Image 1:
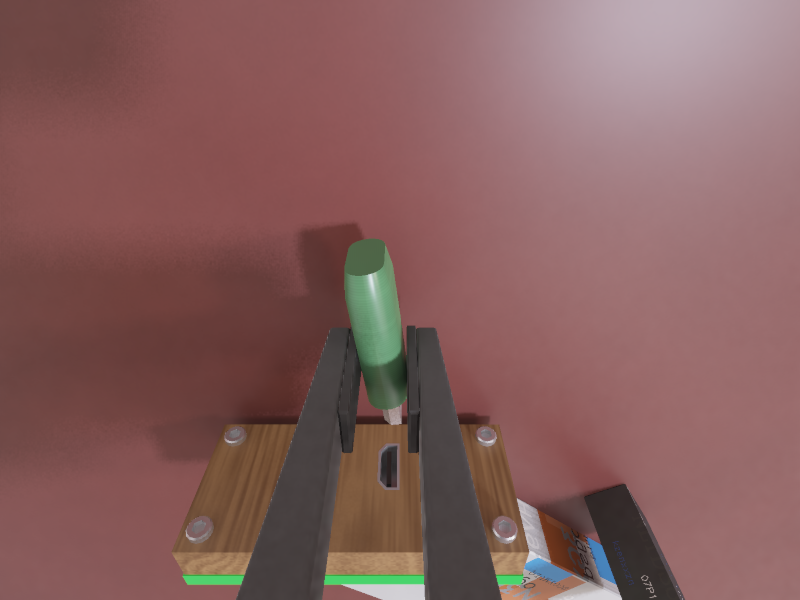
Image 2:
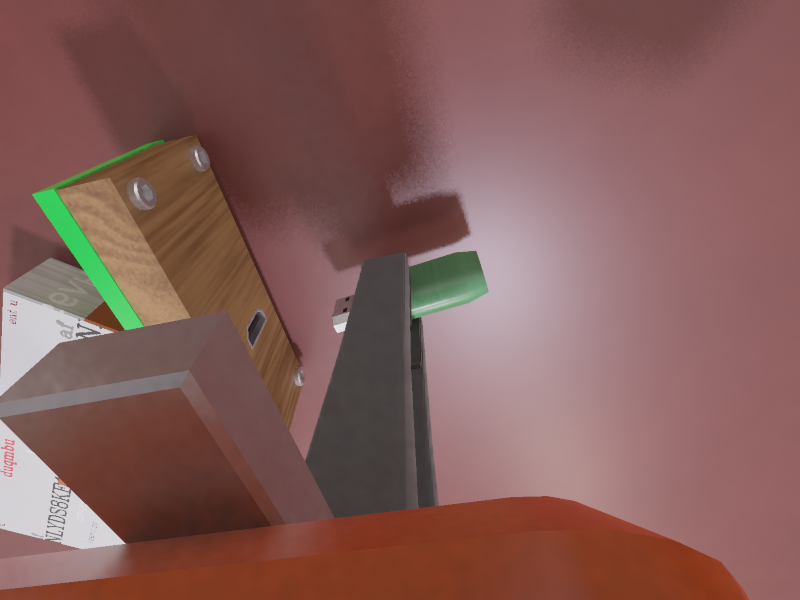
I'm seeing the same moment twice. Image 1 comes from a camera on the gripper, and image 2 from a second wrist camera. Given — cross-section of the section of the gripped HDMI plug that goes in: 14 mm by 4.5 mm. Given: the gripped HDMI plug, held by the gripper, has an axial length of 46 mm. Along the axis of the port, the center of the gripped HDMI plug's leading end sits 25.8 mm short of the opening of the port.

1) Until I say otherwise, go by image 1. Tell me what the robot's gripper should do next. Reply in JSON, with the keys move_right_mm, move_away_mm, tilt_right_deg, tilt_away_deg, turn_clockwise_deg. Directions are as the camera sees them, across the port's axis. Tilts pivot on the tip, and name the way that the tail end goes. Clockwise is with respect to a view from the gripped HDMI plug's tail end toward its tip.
{"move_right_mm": -1.6, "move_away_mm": -0.8, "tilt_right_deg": 7, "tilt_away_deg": -1, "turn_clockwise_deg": 0}
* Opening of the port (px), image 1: (388, 465)
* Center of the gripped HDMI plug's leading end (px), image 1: (393, 405)
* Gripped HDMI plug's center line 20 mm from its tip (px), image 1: (382, 349)
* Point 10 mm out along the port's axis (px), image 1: (388, 444)
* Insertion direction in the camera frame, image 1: [0.00, 0.83, 0.56]
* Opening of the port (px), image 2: (256, 325)
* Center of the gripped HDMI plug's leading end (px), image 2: (336, 314)
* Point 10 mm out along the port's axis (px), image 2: (286, 320)
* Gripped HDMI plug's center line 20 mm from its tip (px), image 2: (397, 296)
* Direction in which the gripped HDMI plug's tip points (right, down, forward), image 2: [-0.94, 0.28, 0.18]
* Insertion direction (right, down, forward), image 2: [-0.98, 0.18, 0.13]
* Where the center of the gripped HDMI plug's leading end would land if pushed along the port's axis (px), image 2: (258, 328)
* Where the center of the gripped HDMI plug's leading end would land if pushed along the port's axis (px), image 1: (393, 463)
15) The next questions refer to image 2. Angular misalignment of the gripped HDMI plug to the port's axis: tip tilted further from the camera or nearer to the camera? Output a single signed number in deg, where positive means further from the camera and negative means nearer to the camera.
3
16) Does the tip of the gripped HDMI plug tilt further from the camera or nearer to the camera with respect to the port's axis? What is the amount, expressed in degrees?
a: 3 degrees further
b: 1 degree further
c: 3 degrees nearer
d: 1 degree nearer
a
